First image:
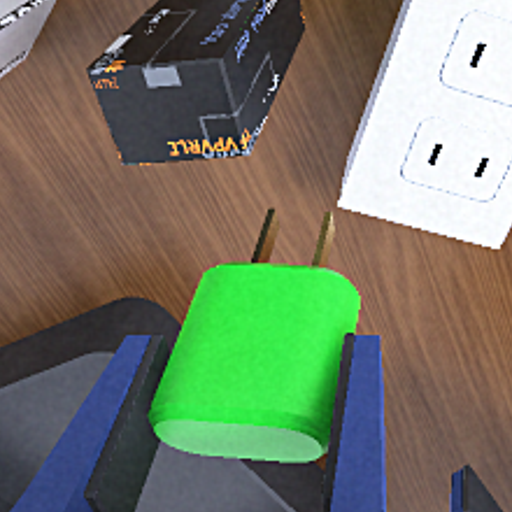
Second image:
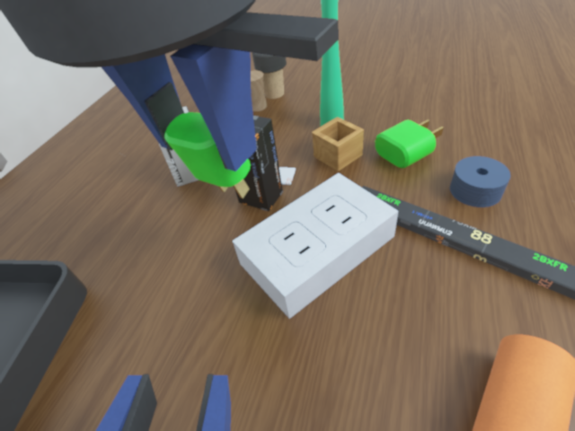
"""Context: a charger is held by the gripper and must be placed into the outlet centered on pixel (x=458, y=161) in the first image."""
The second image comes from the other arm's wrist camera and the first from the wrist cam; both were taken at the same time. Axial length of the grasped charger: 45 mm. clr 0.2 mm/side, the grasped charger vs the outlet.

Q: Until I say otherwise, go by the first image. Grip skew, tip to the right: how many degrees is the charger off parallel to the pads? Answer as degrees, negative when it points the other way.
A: 4.2
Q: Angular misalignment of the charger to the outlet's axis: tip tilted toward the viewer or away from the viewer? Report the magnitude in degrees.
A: toward, 13.5 degrees
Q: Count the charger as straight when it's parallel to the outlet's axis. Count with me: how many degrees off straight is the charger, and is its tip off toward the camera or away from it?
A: 13.5 degrees, toward the camera.
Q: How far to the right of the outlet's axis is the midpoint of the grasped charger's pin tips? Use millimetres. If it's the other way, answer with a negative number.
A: -35.5
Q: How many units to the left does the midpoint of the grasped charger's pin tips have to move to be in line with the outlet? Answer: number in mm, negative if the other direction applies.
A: -35.5
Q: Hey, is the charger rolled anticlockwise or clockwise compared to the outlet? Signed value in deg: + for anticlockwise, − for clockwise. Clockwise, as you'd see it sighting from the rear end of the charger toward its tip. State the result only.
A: 19.5
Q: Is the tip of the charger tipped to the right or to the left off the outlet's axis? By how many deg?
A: right, 2.9 degrees
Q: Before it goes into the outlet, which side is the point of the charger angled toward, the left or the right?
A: It's angled toward the right.
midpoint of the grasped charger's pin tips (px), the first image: (302, 217)
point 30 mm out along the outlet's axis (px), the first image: (463, 245)
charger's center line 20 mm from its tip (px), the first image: (278, 301)
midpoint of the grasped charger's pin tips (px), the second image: (235, 190)
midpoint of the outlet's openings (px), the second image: (296, 243)
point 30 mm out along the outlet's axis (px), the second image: (290, 202)
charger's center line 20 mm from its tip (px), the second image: (219, 165)
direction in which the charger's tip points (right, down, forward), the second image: [0.30, 0.55, 0.78]
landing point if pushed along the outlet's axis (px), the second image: (244, 219)
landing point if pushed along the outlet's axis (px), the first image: (318, 158)
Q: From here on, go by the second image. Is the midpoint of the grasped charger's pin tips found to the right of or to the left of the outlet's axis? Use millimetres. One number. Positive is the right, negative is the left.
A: -25.3
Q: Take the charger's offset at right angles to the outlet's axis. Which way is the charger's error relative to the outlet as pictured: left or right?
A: Left
